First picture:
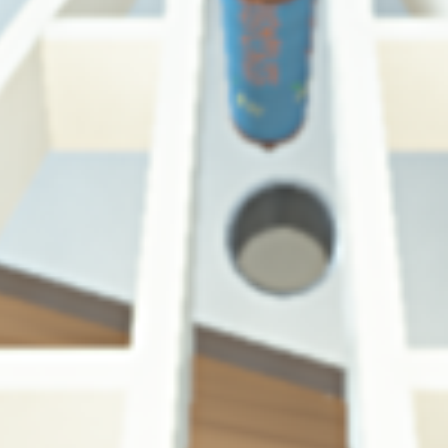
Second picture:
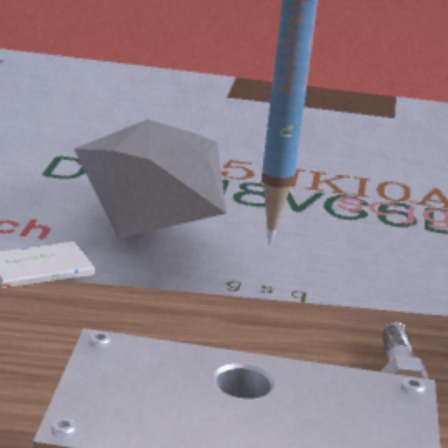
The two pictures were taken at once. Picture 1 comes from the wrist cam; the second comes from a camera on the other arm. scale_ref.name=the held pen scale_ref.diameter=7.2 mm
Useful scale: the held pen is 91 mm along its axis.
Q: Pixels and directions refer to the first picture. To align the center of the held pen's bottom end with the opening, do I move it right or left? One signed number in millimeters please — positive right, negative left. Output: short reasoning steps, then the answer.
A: Bottom at (268, 149), opening at (284, 235)
Gap along the axis ≈ 38.5 mm
Pushed straight in, it lands at (269, 222)
Its miss has a component of 14.9 px left
Scale that way ≈ 8.03 px/mm
Offset = 14.9 / 8.03 = 1.9 mm
Answer: 1.9
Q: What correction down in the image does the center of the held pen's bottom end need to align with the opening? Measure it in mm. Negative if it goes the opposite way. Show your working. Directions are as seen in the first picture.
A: Bottom at (268, 149), opening at (284, 235)
Gap along the axis ≈ 38.5 mm
Pushed straight in, it lands at (269, 222)
Its miss has a component of 13.5 px up in the image
Scale that way ≈ 8.05 px/mm
Offset = 13.5 / 8.05 = 1.7 mm
Answer: 1.7
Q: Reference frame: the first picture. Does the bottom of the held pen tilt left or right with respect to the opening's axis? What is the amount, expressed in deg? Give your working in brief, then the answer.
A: Bottom at (268, 149)
30 mm back along its center line: (268, 66)
If it were straight, that would be at (268, 67)
The difference has a component of 0.5 px right
At about 11.76 px/mm, that's 0.5 / 11.76 = 0.0 mm
Its back end leans asin(0.0 / 30) = 0° that way
Answer: 0 deg
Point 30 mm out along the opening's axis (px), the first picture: (286, 184)
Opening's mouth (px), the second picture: (243, 380)
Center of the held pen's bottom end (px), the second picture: (269, 244)
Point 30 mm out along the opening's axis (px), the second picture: (256, 273)
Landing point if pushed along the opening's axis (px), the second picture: (252, 384)
